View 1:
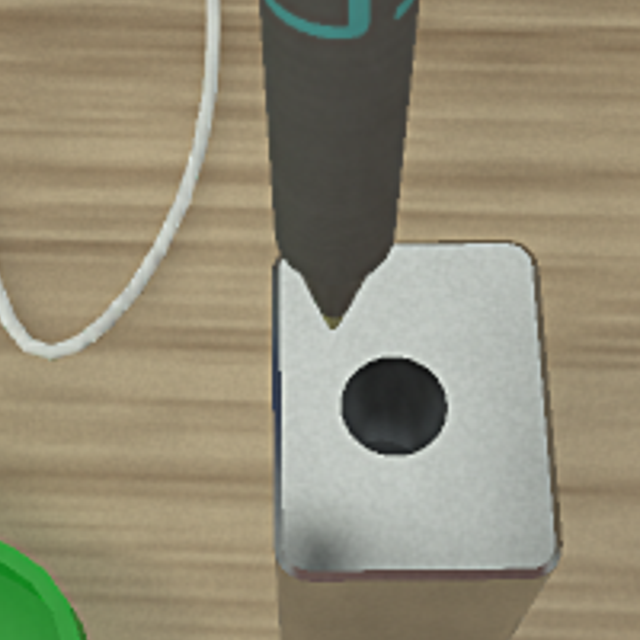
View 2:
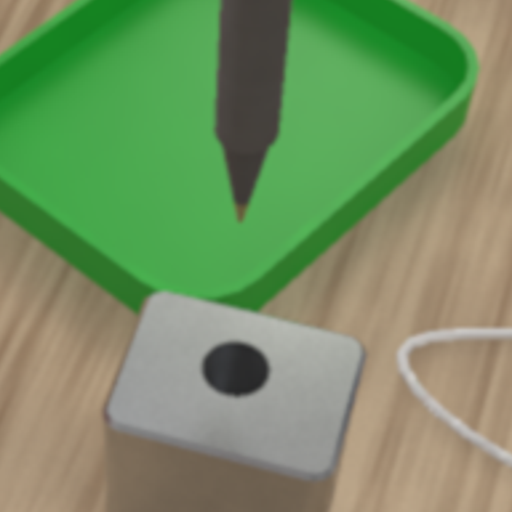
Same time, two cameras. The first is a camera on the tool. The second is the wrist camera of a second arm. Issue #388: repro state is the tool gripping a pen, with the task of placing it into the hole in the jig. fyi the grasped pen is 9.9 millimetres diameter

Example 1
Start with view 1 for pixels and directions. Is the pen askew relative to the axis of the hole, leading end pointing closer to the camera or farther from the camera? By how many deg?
1.1° farther
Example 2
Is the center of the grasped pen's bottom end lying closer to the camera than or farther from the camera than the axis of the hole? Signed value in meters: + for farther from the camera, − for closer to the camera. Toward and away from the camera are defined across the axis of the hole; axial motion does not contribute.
-0.0042
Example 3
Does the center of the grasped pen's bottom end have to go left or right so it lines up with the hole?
right
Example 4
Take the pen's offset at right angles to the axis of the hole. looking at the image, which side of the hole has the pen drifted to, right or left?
left
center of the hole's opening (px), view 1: (394, 405)
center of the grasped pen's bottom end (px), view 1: (333, 325)
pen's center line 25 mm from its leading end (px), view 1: (335, 204)
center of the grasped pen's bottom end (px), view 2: (240, 220)
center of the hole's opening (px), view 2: (235, 368)
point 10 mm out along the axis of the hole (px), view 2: (239, 335)
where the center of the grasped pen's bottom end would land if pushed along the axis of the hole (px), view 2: (229, 331)
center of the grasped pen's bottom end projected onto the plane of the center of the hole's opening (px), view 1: (327, 433)
